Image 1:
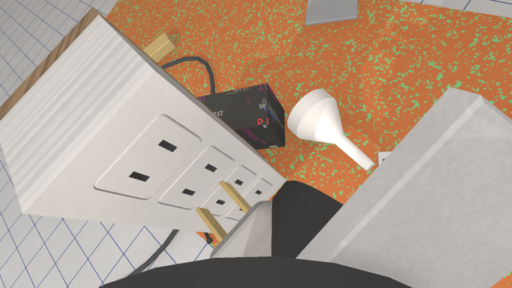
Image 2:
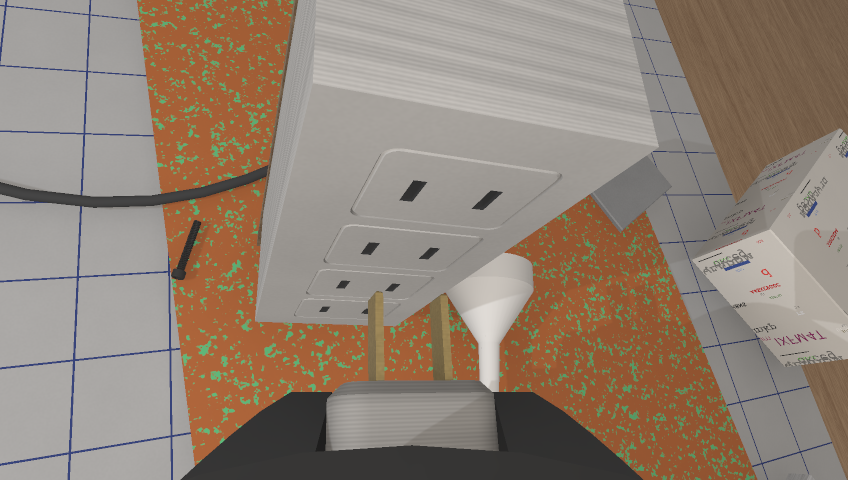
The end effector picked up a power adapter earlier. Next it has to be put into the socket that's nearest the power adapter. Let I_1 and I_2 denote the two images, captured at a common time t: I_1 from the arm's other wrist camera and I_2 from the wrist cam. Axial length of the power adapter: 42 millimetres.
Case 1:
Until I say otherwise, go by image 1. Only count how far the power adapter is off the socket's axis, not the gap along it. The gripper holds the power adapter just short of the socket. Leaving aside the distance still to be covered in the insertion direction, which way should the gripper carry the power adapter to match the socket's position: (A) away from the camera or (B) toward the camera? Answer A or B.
A
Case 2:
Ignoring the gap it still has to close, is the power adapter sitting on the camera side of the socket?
Yes
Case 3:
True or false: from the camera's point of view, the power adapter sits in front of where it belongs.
True
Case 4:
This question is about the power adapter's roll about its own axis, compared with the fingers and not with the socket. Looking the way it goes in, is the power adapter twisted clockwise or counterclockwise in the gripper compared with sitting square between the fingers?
It's twisted clockwise in the gripper.
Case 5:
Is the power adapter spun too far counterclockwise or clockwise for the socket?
Counterclockwise
